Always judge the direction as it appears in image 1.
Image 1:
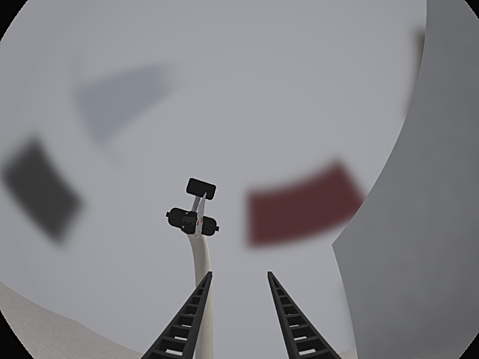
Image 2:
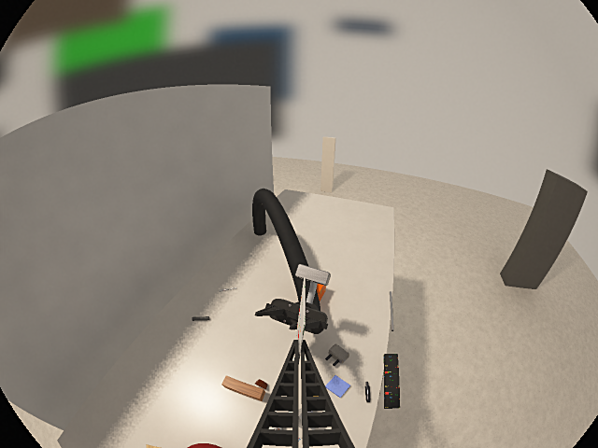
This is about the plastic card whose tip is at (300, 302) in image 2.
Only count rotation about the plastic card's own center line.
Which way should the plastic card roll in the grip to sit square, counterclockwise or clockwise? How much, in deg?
Clockwise, 7 degrees
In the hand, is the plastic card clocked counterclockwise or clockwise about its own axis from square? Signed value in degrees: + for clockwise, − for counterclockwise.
-7
